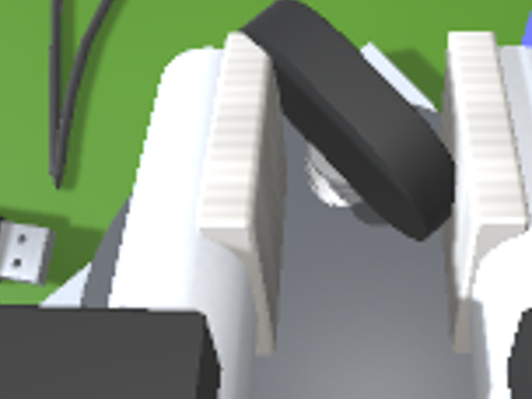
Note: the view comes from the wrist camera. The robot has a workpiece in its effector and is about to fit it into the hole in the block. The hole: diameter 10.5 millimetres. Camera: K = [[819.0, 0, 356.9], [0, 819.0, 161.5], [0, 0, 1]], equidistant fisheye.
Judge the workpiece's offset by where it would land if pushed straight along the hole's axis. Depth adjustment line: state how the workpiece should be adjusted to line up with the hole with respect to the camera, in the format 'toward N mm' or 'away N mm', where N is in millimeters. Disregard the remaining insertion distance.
away 4 mm
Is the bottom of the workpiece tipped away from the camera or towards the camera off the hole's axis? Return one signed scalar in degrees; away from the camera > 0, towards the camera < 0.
+5
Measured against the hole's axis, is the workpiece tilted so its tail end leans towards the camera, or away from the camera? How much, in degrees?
Towards, 5°
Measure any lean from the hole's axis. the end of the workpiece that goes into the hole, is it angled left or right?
left
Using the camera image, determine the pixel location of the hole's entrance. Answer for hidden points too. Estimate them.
(379, 196)
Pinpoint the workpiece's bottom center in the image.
(342, 172)
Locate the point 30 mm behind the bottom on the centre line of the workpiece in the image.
(350, 98)
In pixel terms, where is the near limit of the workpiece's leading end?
(346, 206)
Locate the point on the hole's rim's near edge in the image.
(382, 226)
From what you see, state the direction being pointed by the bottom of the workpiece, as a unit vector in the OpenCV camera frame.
[-0.05, 0.27, 0.96]
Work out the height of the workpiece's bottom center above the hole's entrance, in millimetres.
26 mm
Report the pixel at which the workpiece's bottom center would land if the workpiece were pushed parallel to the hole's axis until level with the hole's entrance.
(351, 221)
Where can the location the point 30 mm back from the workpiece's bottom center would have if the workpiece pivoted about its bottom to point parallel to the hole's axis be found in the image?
(325, 79)
